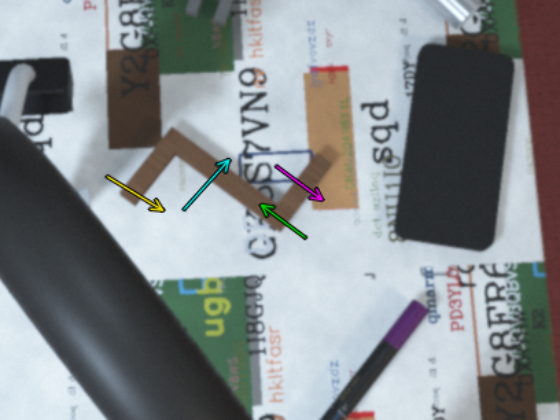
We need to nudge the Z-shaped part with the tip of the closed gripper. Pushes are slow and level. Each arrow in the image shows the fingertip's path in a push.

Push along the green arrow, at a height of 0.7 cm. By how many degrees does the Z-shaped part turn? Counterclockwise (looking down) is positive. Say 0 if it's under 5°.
0
